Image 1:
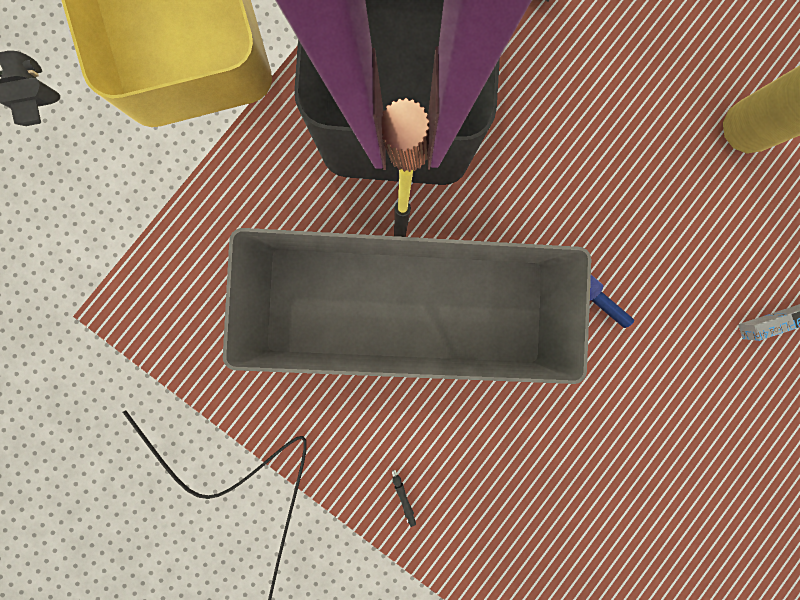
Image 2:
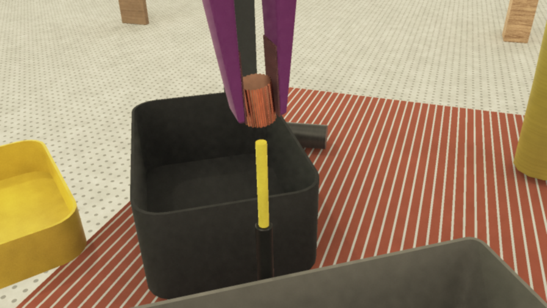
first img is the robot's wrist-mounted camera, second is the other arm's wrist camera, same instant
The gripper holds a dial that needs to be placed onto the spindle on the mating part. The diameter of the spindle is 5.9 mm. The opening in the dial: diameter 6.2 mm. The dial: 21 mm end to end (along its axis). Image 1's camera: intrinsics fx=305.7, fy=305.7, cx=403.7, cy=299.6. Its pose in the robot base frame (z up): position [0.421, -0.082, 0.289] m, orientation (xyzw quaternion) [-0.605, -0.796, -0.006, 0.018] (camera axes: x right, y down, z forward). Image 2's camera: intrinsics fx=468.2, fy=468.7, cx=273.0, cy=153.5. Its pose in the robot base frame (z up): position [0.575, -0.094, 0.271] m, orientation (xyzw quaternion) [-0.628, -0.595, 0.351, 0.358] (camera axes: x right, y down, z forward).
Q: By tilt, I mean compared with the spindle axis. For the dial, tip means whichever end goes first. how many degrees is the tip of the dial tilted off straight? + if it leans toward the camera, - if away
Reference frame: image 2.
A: -7°
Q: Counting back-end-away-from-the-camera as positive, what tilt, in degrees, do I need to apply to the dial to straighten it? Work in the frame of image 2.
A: 7 degrees
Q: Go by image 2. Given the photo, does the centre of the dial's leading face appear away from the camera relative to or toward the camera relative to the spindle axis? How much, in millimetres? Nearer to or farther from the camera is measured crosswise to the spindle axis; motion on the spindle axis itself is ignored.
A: 1.9 mm away
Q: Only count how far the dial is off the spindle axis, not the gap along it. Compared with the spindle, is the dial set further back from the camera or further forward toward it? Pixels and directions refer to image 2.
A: Further back
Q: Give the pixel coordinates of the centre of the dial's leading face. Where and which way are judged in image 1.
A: (408, 150)
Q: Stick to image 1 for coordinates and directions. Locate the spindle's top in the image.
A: (406, 169)
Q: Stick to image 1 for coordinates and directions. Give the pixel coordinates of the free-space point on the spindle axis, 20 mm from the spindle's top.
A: (408, 145)
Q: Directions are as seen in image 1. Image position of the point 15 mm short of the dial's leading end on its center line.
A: (405, 133)
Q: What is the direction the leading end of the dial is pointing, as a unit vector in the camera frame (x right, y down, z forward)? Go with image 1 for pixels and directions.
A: [0.10, -0.08, 0.99]
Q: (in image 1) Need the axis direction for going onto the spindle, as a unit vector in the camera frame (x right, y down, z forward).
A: [-0.04, 0.01, 1.00]
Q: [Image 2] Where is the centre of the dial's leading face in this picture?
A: (260, 118)
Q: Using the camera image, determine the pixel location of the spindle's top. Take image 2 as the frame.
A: (261, 142)
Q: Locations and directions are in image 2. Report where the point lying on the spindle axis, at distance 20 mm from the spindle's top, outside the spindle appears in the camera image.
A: (259, 106)
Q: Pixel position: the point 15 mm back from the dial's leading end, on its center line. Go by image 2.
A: (256, 92)
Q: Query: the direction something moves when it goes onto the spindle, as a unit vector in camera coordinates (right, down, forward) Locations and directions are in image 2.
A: [0.02, 0.87, 0.50]
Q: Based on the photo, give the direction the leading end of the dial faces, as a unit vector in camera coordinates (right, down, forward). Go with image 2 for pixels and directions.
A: [0.11, 0.79, 0.60]
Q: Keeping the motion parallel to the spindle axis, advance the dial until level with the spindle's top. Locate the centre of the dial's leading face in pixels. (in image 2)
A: (260, 140)
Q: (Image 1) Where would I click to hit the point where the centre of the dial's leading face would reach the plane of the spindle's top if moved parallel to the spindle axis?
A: (407, 165)
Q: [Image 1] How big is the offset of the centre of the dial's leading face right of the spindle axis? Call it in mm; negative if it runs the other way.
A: 0.2
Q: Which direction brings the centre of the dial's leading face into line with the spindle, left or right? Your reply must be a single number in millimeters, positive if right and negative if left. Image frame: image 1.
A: -0.2
